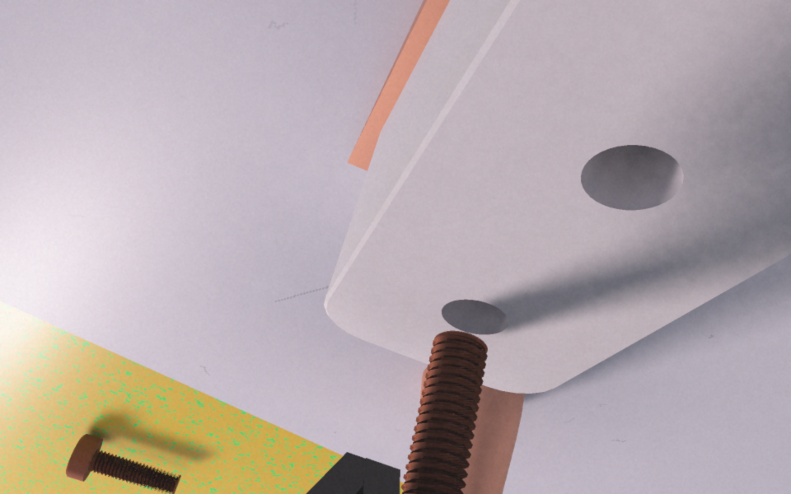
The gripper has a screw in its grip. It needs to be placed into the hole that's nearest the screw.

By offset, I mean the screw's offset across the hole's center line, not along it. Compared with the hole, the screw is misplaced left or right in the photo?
Left
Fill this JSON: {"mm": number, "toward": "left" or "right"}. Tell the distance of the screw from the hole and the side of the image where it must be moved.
{"mm": 0.9, "toward": "right"}
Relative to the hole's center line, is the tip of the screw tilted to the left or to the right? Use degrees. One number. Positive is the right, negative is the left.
0
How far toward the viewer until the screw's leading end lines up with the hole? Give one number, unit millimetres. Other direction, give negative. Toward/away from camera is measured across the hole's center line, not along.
2.3
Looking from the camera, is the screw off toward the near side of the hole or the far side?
Far side
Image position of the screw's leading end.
[460, 343]
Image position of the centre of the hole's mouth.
[474, 317]
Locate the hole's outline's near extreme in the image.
[478, 300]
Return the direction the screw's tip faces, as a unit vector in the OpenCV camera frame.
[0.22, -0.80, 0.55]
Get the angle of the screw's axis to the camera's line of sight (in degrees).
63 deg
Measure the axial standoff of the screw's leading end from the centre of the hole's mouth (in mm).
2.1 mm
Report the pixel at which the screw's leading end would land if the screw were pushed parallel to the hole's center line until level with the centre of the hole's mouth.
[464, 326]
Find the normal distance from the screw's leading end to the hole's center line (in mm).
2.5 mm
